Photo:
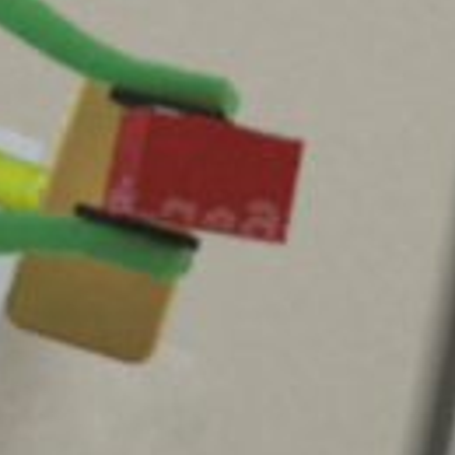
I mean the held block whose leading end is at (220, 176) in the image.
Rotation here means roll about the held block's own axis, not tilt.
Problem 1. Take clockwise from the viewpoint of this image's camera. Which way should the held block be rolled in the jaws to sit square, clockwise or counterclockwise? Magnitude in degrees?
clockwise, 5 degrees

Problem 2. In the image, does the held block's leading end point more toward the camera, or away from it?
toward

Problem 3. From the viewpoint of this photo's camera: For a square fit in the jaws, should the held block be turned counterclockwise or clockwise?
clockwise
